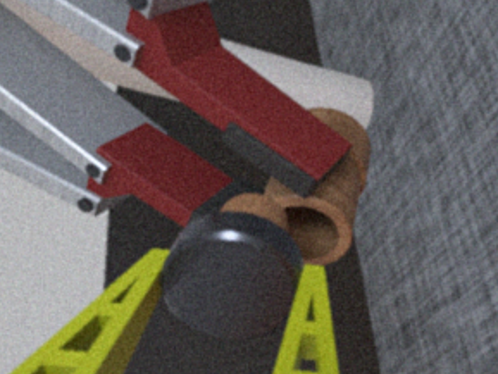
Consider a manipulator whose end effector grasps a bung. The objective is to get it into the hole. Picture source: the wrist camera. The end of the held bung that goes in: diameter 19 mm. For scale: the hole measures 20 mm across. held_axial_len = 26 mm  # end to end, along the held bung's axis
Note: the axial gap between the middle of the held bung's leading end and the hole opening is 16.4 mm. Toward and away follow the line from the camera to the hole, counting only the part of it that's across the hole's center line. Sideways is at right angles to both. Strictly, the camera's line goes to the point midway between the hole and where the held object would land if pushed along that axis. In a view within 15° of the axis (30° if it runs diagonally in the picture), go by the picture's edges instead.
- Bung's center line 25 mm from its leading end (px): (230, 289)
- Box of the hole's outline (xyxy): [266, 206, 339, 258]
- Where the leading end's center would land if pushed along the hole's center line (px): (270, 179)
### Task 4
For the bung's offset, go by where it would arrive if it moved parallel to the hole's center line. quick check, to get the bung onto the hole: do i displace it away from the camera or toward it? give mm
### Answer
away from the camera, 15 mm
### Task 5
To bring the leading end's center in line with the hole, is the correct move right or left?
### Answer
Right
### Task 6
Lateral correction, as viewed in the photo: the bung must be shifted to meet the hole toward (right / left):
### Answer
Right
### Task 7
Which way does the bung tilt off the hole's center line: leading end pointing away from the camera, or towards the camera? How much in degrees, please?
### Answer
Away, 11°
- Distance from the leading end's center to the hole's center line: 19 mm
